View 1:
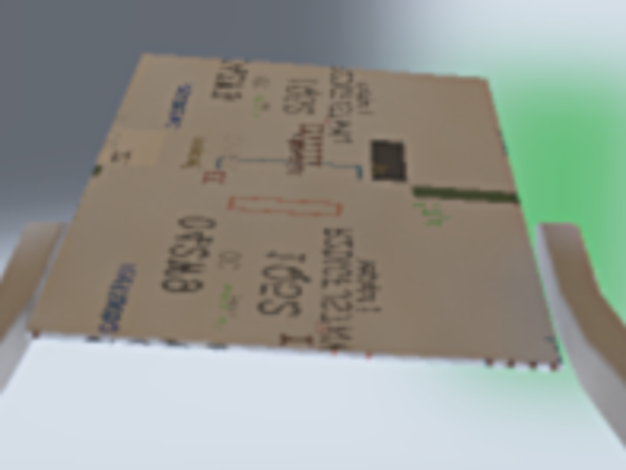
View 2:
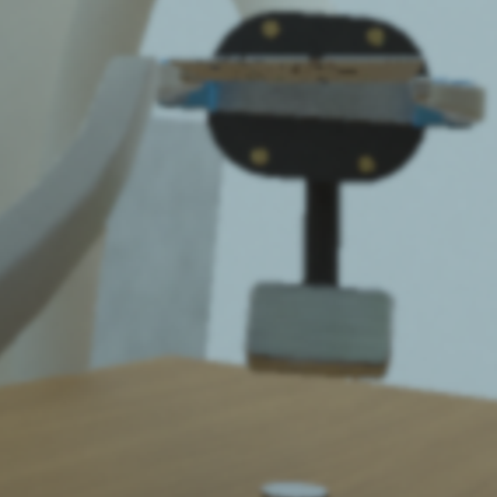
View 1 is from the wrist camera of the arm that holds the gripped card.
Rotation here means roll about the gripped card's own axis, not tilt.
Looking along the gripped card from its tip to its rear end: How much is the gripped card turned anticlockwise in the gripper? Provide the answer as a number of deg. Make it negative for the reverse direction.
4
